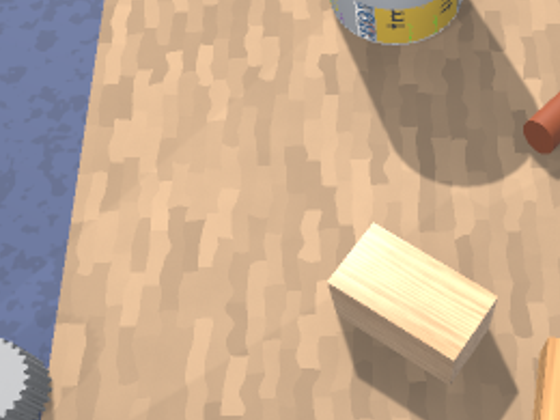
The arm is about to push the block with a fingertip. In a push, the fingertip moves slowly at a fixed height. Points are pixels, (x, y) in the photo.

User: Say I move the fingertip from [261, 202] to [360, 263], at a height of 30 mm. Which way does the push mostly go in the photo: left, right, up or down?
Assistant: right

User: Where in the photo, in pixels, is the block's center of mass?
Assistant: [412, 305]

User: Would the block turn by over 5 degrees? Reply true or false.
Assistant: false
